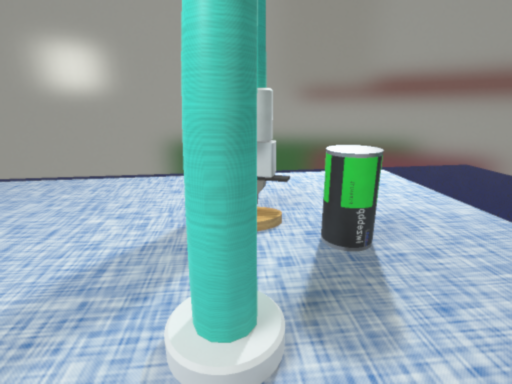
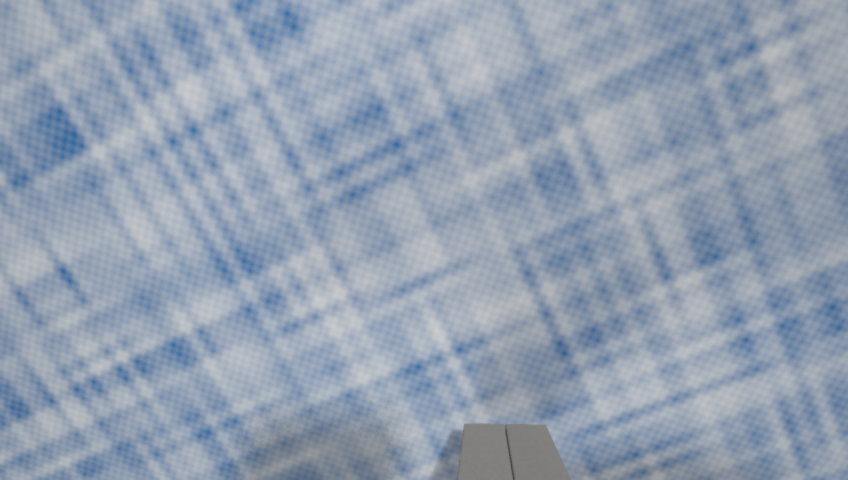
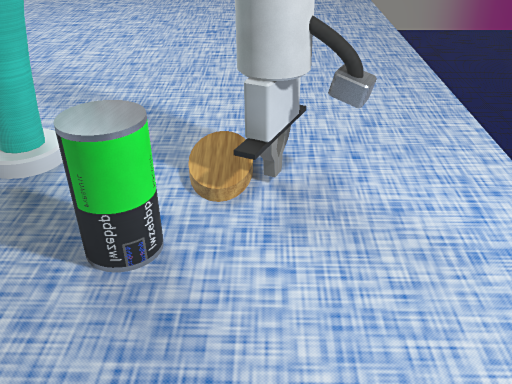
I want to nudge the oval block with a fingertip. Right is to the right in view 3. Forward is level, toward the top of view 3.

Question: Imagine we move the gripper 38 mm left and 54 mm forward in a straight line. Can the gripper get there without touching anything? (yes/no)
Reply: no
